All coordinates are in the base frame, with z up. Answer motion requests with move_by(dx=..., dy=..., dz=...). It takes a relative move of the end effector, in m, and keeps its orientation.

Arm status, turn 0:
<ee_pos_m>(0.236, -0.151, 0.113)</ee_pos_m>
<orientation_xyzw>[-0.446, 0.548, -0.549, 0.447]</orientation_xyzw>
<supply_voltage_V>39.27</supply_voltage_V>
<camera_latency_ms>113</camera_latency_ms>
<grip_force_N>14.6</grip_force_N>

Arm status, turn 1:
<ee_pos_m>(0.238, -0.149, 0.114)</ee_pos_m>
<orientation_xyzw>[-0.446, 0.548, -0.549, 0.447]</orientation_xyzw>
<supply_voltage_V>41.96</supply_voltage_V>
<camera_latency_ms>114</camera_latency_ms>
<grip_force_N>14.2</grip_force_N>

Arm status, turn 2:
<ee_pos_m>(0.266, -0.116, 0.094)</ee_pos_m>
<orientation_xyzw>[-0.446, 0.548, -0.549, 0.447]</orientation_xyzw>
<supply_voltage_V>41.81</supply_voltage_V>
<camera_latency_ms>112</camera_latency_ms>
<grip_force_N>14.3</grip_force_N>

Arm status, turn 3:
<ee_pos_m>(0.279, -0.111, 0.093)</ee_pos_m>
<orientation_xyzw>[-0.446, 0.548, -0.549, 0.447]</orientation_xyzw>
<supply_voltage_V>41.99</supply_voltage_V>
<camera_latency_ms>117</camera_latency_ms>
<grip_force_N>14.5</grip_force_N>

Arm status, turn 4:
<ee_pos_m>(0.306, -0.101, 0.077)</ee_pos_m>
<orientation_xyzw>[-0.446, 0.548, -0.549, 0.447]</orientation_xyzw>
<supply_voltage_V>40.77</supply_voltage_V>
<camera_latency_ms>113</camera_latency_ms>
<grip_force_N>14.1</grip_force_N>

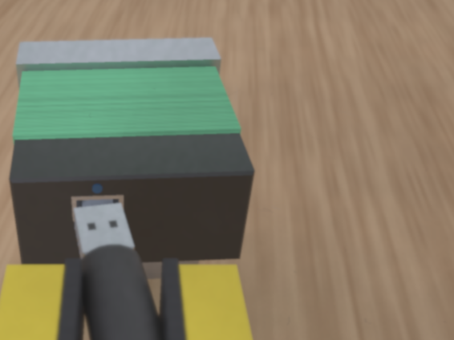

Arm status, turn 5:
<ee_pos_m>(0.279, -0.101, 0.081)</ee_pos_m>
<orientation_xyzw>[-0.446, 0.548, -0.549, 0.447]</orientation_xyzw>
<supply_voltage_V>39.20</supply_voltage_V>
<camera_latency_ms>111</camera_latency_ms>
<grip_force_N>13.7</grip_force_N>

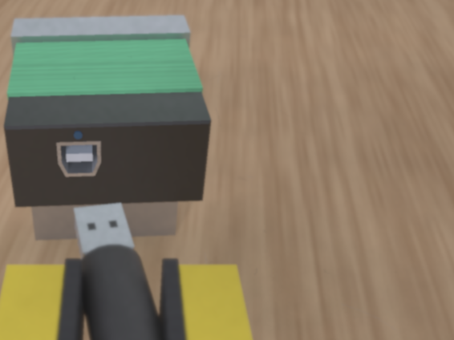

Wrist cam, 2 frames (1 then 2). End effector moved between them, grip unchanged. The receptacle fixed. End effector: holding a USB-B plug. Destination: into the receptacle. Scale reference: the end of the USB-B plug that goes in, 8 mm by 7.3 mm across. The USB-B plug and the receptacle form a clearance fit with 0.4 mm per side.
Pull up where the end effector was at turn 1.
(0.238, -0.149, 0.114)
